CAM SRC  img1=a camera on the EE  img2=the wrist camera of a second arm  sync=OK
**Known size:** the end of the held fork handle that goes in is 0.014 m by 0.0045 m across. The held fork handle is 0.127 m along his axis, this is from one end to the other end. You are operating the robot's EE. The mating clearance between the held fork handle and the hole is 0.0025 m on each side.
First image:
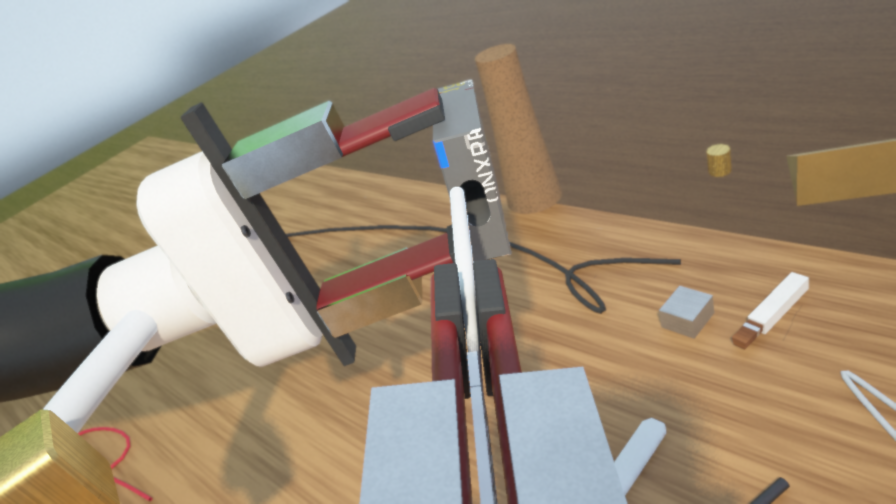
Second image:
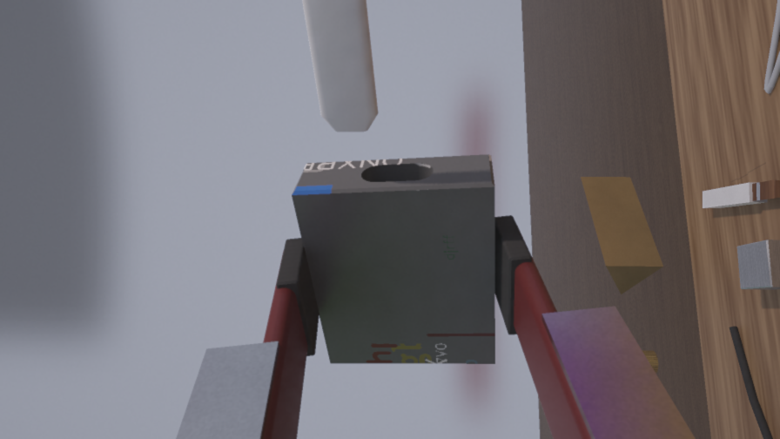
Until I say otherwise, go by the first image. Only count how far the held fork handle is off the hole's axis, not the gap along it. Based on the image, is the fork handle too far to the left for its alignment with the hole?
Yes

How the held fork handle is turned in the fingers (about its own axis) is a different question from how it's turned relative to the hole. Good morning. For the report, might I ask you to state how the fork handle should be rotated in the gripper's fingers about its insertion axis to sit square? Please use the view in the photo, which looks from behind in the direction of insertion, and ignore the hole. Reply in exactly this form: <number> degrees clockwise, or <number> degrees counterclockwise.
3 degrees clockwise

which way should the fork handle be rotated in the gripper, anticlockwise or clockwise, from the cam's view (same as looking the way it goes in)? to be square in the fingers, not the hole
clockwise

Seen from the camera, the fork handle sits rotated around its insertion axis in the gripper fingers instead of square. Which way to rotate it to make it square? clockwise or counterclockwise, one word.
clockwise

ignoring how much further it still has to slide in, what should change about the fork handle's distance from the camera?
make it farther

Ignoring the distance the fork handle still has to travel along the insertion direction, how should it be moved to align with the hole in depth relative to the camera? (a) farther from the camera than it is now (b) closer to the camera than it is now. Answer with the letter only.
a

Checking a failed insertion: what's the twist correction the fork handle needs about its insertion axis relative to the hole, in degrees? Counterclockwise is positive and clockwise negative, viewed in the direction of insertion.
6°
